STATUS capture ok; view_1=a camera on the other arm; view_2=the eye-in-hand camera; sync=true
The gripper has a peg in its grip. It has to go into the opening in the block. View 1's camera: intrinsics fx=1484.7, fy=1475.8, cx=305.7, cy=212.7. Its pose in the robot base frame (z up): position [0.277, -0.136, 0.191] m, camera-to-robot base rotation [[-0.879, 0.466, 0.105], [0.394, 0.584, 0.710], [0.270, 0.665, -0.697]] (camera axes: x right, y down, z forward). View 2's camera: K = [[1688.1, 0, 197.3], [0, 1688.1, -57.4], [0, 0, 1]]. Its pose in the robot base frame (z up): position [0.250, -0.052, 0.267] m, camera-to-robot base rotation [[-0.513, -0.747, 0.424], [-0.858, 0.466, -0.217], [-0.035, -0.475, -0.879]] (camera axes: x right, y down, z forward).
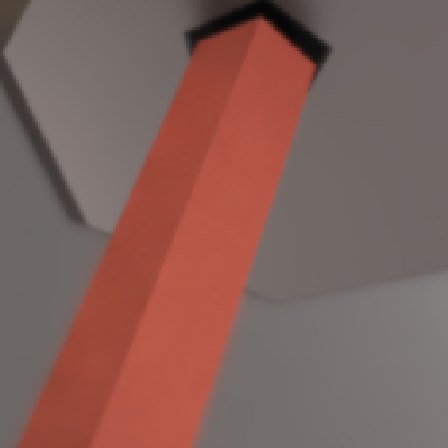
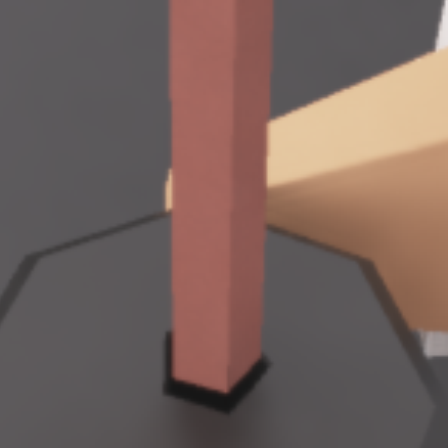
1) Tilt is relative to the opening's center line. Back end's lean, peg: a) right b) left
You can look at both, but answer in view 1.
b
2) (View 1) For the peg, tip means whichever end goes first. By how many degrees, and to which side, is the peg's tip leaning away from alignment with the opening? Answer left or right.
10 degrees, right
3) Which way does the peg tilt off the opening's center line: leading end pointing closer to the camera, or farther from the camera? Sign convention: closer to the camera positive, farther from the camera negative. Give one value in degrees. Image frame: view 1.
-1
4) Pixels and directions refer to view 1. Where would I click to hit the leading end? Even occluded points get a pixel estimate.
[255, 67]
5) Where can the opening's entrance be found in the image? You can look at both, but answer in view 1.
[255, 60]
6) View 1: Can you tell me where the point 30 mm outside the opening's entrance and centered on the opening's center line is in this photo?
[239, 361]
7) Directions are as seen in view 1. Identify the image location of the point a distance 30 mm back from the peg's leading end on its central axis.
[145, 356]
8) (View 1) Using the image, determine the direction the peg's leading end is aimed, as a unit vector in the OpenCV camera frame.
[0.18, -0.61, 0.77]
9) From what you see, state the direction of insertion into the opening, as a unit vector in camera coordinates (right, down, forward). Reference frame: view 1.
[0.00, -0.64, 0.77]
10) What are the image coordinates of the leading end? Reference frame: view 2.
[212, 359]
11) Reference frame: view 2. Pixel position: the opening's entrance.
[212, 363]
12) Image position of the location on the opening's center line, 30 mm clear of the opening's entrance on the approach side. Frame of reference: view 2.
[213, 169]
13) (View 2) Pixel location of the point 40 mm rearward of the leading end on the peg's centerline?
[216, 20]
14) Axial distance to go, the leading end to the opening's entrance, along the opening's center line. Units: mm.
0.8 mm
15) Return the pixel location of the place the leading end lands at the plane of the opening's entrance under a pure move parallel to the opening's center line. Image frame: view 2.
[212, 363]
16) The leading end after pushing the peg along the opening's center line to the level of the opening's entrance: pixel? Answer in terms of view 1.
[256, 60]
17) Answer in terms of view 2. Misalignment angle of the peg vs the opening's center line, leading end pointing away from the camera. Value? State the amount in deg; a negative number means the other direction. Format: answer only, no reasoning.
-10
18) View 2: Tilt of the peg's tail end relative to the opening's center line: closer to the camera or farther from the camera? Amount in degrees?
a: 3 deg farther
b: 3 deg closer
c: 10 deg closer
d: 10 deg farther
d
